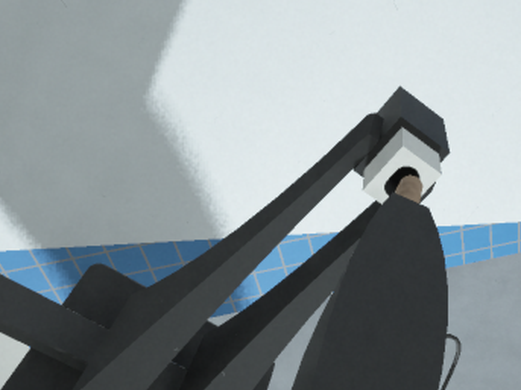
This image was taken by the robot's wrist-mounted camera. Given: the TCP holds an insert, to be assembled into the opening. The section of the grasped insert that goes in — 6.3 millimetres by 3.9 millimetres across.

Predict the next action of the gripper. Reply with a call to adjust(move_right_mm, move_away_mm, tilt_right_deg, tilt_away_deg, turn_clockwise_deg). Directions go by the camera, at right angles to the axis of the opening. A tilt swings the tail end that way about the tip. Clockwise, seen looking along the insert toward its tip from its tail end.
adjust(-1.1, 1.5, 10, -6, 16)

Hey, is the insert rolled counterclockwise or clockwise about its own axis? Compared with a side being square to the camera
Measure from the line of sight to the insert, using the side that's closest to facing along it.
clockwise

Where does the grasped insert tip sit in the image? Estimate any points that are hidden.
[408, 189]

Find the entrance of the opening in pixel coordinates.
[401, 182]

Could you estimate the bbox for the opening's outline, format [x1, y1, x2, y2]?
[384, 166, 419, 198]

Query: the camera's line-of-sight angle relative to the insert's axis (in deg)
36.8

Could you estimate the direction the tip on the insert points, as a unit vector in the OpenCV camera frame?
[0.16, -0.56, 0.81]

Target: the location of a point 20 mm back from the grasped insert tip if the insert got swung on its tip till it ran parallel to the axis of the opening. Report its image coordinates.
[412, 262]

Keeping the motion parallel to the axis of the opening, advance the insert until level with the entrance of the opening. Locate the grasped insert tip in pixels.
[408, 174]

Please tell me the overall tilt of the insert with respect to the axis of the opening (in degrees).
11.2
